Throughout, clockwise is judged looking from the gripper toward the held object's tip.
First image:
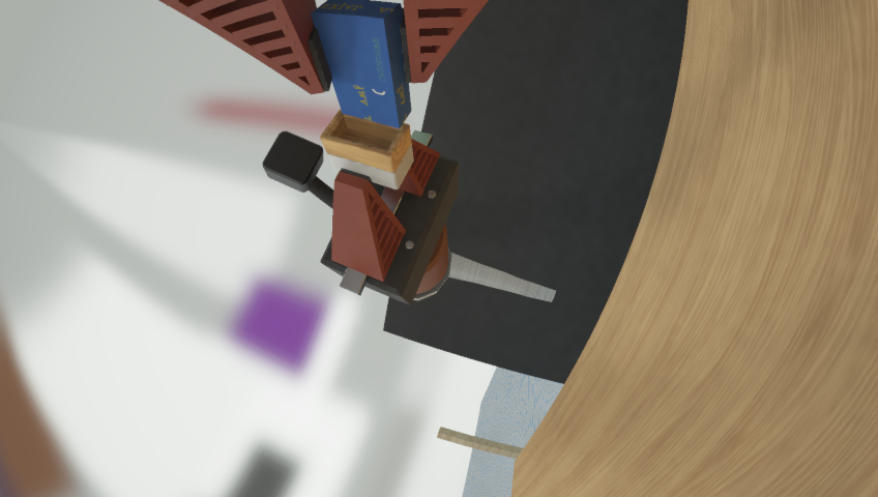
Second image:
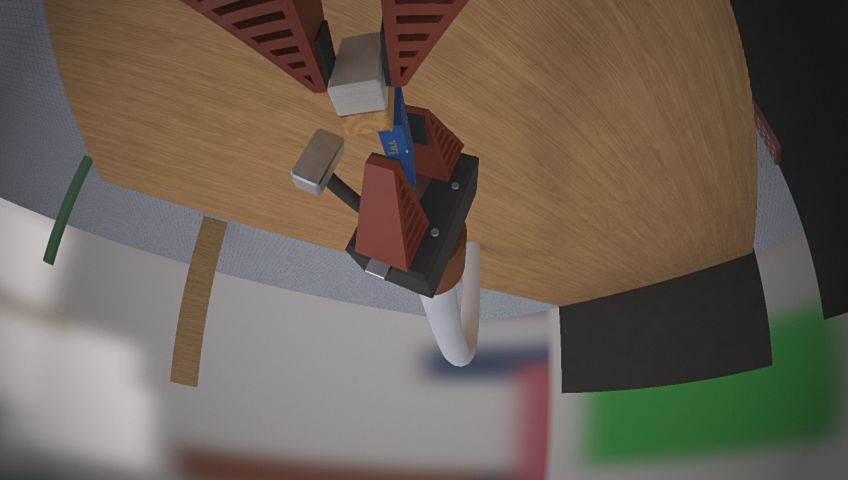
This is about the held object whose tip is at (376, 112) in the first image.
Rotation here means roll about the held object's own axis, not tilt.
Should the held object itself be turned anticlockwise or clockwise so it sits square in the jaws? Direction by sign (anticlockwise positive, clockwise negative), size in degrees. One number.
26
